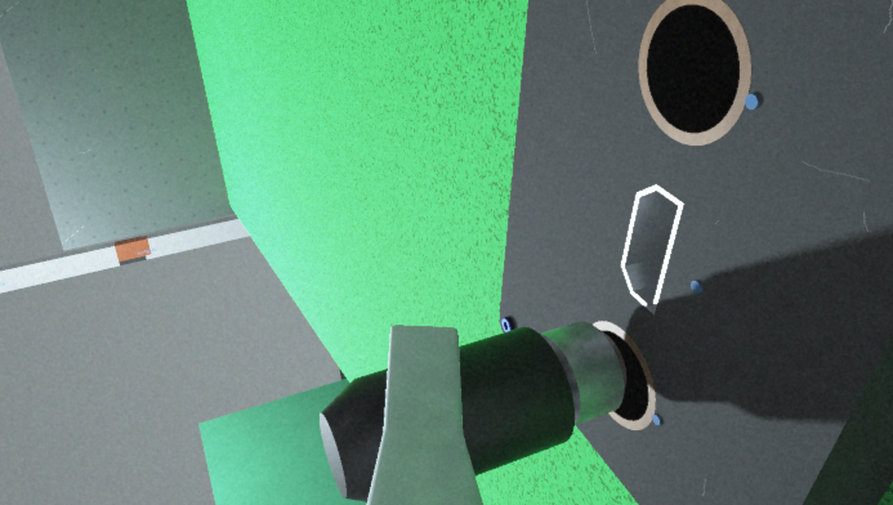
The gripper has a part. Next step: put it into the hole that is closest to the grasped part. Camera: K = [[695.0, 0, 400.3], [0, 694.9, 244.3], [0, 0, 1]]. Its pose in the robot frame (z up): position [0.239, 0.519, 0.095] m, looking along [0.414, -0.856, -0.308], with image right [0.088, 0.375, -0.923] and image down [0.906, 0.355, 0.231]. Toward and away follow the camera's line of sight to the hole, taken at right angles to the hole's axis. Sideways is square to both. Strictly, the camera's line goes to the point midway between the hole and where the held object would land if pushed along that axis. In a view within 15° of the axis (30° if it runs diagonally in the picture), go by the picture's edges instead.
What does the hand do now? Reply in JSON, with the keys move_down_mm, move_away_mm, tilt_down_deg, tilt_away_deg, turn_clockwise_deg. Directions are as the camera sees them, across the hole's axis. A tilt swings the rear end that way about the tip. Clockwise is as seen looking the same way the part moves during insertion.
{"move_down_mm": 2.9, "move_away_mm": 4.9, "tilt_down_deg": 0, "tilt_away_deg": 0, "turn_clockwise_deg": 0}
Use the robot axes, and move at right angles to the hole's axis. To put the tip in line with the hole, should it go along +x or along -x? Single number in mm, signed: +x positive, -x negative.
+5.4
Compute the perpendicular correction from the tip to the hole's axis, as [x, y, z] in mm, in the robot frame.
[5.4, -1.8, 0.0]
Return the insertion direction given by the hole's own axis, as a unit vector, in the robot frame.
[0.00, 0.00, -1.00]
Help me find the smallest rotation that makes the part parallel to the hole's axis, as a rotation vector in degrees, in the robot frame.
[0, 0, 0]
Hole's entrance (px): (617, 375)
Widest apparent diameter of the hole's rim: 96 px
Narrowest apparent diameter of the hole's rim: 49 px
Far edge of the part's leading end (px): (590, 367)
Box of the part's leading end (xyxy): [586, 331, 626, 393]
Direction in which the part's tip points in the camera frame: [0.92, -0.23, 0.31]
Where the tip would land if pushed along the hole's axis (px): (624, 355)
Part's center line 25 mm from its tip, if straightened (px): (485, 403)
